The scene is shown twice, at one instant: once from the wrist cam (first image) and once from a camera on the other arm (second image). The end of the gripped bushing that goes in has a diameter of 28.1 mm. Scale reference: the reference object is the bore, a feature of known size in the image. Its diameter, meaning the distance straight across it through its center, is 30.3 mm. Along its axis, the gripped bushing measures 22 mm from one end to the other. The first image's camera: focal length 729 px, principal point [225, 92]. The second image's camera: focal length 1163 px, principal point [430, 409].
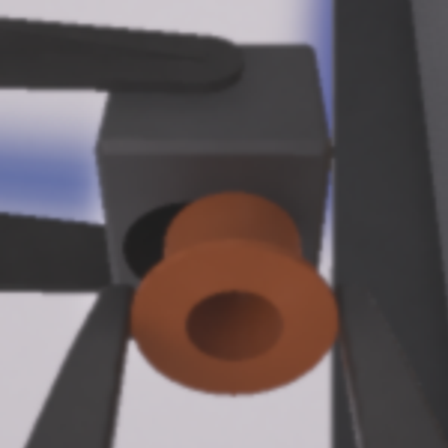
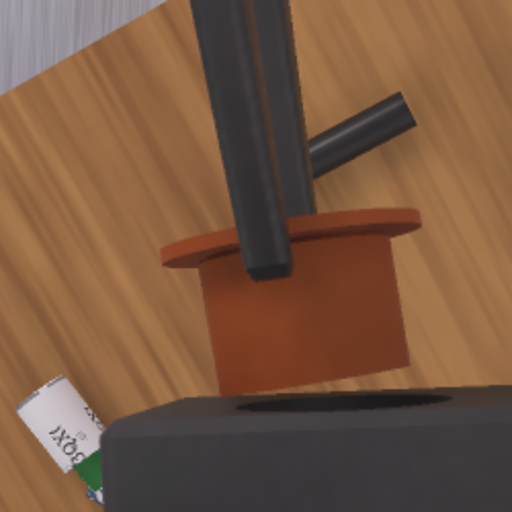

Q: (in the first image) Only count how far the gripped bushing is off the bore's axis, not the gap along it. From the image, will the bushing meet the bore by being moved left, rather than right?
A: Yes

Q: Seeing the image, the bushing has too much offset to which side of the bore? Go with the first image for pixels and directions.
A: The right

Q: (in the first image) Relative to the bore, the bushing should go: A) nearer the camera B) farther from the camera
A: B

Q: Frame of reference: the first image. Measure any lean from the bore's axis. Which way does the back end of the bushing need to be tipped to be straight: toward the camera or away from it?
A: The back end needs to be tipped away from the camera.

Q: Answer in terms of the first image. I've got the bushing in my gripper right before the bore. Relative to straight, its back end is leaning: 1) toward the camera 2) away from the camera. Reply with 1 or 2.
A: 1
